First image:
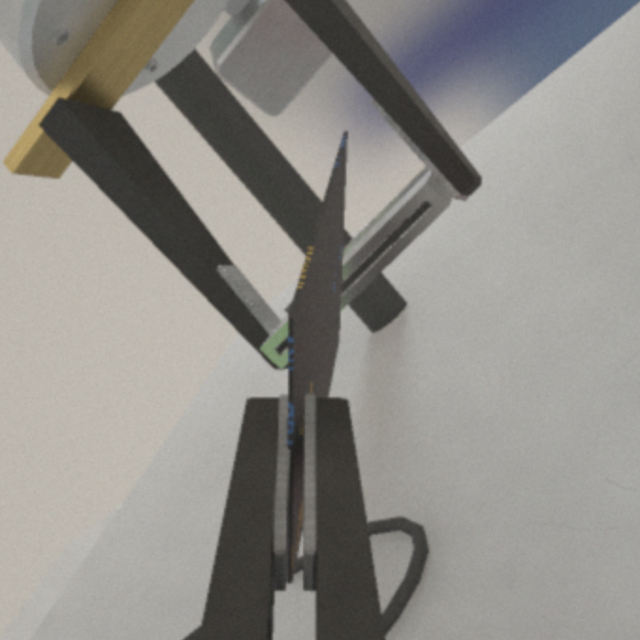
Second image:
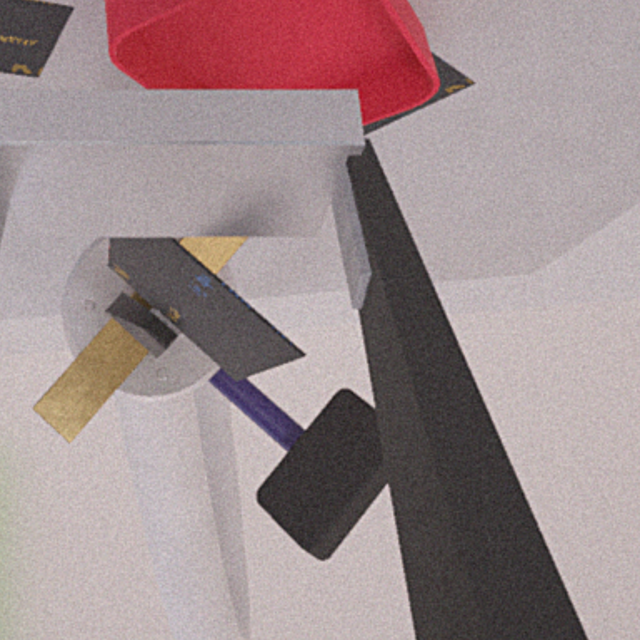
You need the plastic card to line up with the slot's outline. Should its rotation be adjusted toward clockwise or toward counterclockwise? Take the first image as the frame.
It should be adjusted toward clockwise.
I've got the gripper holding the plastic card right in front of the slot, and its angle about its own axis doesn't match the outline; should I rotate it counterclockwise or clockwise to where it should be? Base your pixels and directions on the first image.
Rotate it 40° clockwise.
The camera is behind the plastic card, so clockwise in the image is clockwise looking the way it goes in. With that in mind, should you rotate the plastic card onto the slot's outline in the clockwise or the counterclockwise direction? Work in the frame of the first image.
Rotate it in the clockwise direction.
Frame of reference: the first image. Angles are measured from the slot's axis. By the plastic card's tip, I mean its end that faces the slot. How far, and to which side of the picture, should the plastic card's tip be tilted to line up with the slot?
4° to the right
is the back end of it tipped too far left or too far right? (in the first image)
right
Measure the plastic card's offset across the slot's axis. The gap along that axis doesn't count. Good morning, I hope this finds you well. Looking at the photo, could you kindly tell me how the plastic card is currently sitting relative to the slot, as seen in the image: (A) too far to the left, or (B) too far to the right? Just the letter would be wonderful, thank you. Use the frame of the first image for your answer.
A
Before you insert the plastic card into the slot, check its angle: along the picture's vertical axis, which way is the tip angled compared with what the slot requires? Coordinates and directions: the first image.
Up
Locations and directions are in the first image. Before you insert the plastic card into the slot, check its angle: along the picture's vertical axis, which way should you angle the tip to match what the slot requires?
Down
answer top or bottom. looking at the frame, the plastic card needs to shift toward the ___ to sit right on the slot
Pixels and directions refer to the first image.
bottom
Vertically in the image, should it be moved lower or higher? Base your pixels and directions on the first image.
Lower
